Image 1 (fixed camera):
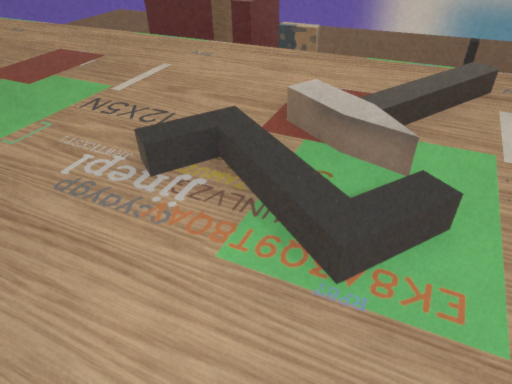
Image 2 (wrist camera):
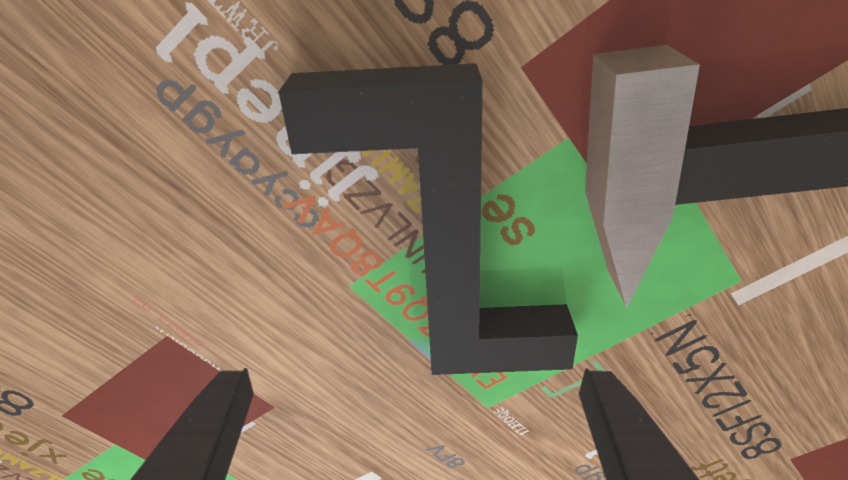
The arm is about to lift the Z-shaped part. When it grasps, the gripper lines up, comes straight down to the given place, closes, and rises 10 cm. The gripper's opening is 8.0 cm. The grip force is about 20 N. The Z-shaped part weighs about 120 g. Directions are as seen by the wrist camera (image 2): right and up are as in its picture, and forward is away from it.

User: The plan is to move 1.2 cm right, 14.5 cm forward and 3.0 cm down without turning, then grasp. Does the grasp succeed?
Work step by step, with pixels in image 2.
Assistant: Open fingertips: [366, 361] and [519, 361]
Their height above the table: 1.4 cm
Way in: a finger hits the Z-shaped part at [524, 367].
Answer: No

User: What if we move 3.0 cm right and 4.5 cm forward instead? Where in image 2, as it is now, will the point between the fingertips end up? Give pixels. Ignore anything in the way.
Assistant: [511, 344]

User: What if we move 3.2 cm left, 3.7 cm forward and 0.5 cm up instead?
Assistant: [316, 331]
